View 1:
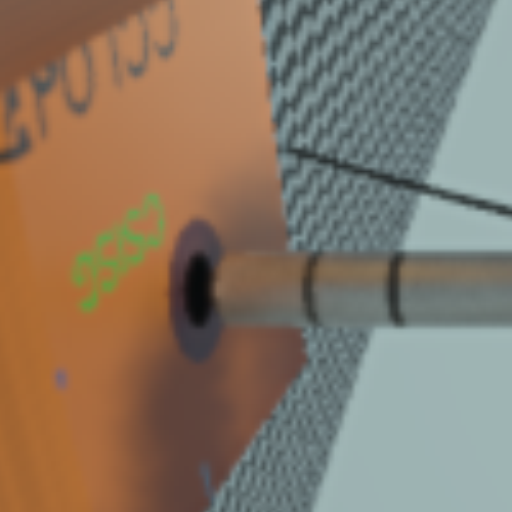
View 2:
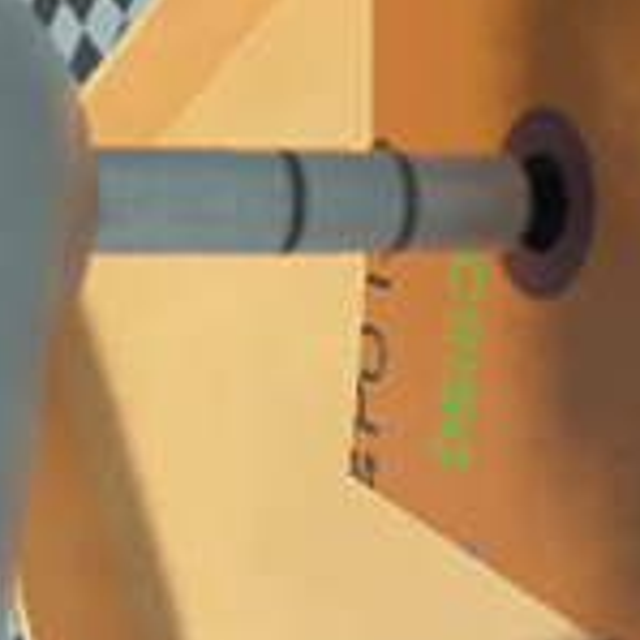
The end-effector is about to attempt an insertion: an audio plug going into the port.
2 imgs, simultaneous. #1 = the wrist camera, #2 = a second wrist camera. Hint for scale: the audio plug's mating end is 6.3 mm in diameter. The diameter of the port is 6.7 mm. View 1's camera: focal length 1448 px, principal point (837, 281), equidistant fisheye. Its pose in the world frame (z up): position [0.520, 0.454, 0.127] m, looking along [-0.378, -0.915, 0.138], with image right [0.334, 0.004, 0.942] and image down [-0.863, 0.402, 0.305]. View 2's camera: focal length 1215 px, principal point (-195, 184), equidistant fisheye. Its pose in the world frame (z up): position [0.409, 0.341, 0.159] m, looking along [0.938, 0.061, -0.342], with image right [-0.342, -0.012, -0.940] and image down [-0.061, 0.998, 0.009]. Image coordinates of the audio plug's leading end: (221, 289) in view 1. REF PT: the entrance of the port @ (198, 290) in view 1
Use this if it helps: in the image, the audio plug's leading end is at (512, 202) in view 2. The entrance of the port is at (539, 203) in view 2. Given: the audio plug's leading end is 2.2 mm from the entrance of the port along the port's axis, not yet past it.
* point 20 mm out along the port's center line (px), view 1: (413, 291)
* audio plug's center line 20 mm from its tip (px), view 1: (438, 289)
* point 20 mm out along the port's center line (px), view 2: (267, 201)
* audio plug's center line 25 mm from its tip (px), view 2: (152, 200)
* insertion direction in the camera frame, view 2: [1.00, 0.01, 0.01]
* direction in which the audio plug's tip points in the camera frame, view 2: [1.00, 0.01, 0.01]
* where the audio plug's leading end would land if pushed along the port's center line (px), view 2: (538, 202)
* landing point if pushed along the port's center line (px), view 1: (198, 288)
